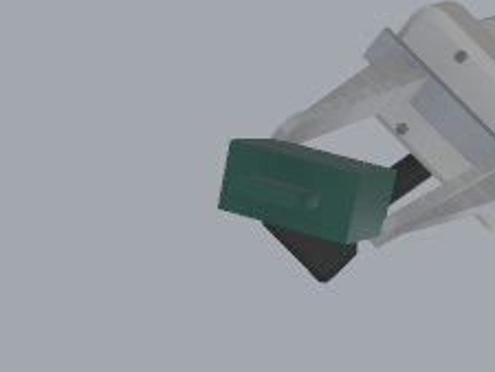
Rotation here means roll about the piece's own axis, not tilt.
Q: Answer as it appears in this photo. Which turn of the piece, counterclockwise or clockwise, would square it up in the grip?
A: clockwise
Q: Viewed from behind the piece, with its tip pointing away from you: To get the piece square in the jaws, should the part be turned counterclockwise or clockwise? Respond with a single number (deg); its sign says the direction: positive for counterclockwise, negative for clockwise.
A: +30
